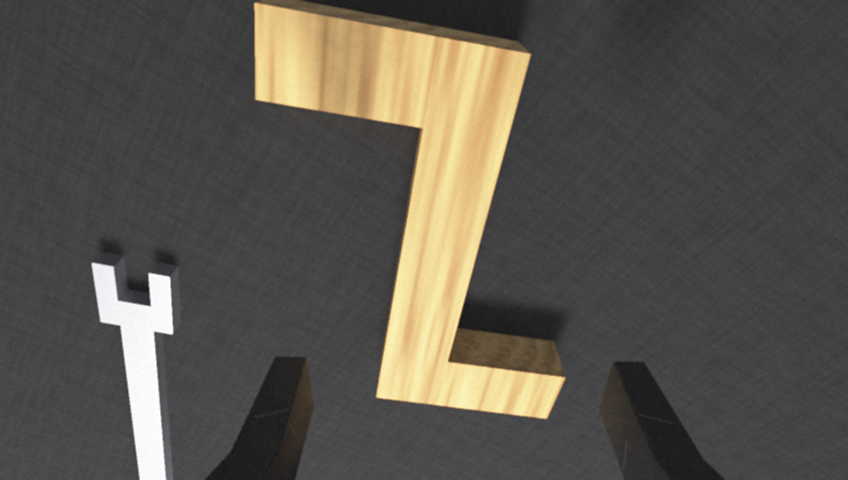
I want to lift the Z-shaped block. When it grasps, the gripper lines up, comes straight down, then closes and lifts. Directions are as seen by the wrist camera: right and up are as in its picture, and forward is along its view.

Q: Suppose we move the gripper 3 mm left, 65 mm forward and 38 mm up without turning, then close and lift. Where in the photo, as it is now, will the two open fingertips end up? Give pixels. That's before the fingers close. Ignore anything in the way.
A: (340, 244) and (540, 247)

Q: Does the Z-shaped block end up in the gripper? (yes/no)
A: yes

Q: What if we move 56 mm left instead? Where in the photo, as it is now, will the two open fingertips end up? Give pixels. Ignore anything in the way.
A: (110, 382) and (405, 387)

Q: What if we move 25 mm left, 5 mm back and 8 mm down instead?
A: (216, 416) and (521, 420)

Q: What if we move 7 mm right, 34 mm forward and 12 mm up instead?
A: (353, 321) and (588, 324)

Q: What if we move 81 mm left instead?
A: (21, 382) and (315, 387)

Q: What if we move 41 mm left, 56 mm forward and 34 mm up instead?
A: (240, 257) and (449, 259)

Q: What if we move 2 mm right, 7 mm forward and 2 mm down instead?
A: (321, 384) and (602, 388)
